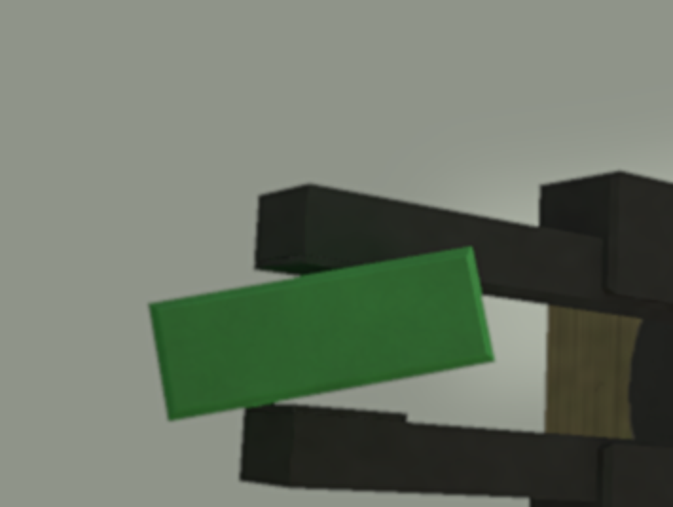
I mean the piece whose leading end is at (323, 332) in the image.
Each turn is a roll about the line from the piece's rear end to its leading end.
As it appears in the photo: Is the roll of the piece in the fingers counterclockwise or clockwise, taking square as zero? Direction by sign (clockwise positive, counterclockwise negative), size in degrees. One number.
-14.2
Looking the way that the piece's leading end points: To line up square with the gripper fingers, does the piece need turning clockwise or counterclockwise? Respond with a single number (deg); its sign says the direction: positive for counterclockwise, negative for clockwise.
+14.2
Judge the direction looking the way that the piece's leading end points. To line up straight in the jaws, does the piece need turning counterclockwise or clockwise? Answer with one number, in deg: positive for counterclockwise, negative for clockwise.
+14.2
